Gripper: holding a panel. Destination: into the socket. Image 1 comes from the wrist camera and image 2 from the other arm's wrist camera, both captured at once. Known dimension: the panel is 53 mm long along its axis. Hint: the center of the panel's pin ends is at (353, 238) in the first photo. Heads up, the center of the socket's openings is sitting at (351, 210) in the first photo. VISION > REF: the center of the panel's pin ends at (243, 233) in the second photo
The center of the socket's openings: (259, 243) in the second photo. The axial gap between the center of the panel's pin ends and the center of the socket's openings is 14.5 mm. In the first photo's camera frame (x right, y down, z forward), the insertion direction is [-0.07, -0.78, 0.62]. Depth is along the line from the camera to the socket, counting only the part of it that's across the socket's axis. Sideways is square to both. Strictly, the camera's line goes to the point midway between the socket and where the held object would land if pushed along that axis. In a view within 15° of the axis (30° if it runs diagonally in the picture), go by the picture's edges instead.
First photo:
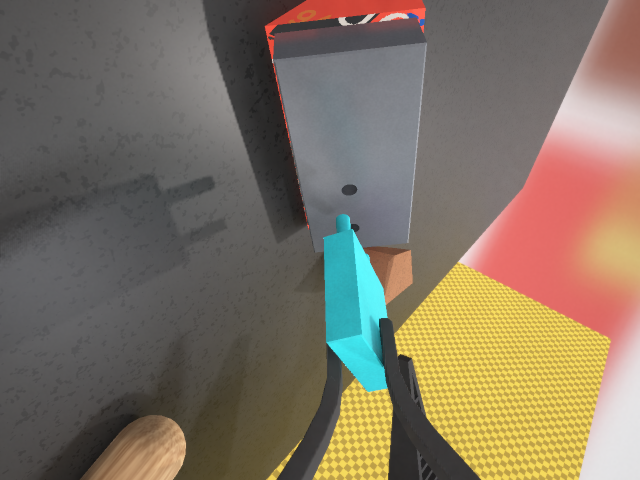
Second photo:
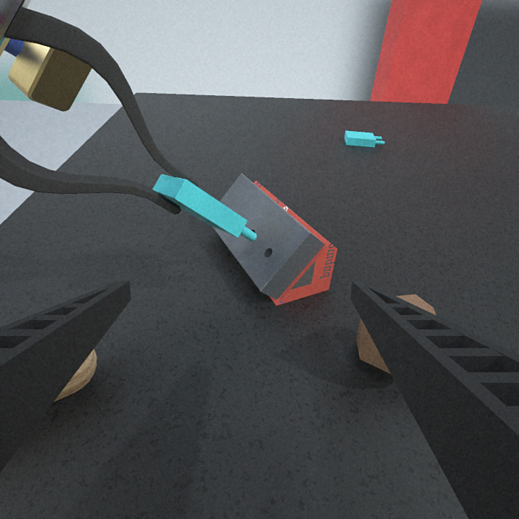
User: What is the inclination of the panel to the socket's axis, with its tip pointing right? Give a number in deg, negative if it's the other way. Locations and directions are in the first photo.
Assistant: +1
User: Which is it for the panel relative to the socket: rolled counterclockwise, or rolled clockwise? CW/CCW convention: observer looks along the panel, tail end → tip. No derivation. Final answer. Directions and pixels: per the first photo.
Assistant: counterclockwise
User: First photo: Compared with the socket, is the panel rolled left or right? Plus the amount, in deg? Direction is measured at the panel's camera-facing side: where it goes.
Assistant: left, 16°
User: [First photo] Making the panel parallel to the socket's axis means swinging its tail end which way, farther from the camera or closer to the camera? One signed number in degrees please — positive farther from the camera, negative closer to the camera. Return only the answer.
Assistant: +5
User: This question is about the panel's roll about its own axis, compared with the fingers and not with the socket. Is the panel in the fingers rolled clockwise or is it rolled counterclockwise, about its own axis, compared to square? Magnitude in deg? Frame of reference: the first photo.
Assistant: counterclockwise, 16°
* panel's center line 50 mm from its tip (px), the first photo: (364, 357)
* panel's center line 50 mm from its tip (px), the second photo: (172, 188)
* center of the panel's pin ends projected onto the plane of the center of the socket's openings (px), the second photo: (259, 243)
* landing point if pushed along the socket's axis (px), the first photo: (350, 210)
